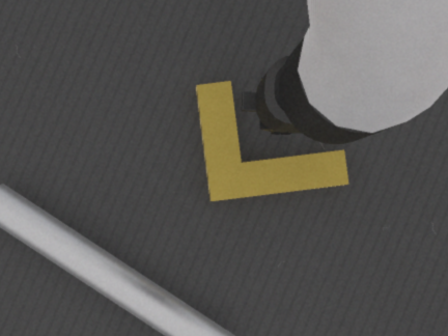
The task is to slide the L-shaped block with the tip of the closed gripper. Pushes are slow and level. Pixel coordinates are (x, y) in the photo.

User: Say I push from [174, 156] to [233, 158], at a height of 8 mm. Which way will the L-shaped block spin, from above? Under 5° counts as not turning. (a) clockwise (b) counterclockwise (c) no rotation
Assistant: c
